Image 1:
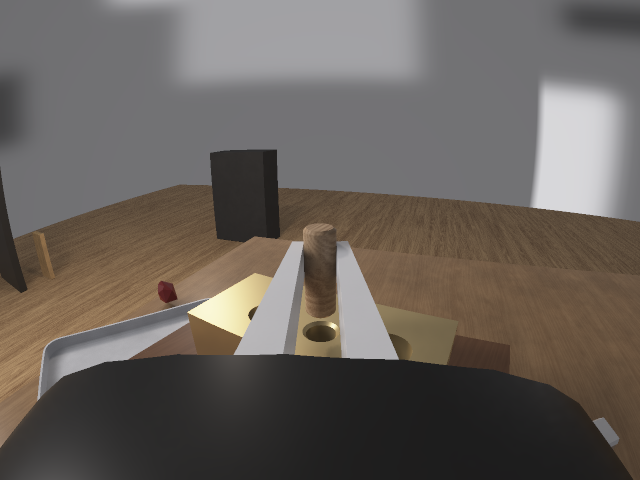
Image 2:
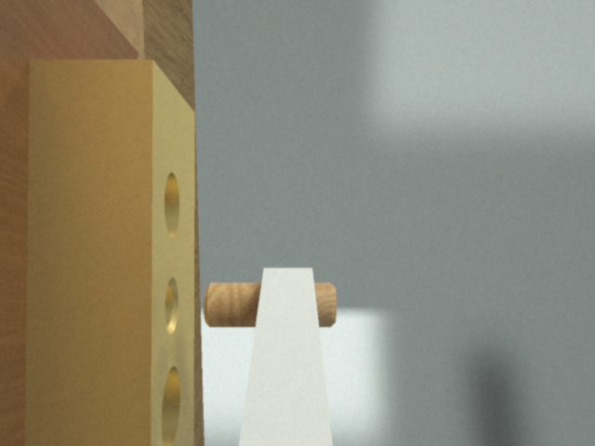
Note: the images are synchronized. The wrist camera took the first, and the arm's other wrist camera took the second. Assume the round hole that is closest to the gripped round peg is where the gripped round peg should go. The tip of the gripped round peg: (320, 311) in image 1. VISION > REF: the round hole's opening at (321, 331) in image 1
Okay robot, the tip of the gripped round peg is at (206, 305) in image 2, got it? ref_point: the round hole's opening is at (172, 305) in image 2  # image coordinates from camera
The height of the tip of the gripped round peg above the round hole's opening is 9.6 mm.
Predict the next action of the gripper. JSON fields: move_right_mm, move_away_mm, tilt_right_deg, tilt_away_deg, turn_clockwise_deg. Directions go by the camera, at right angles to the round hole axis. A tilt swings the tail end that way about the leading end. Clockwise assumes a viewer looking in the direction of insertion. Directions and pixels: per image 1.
{"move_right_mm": 0.0, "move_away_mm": -0.1, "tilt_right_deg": 0, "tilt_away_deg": 0, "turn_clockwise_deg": 0}
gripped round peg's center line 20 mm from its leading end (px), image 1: (320, 266)
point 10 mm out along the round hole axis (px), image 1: (320, 310)
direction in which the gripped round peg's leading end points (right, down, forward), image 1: [0.00, 0.95, 0.31]
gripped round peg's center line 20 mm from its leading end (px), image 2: (278, 305)
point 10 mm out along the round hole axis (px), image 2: (208, 305)
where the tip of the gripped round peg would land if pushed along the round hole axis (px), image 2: (172, 305)
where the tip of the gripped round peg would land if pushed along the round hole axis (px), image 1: (321, 330)
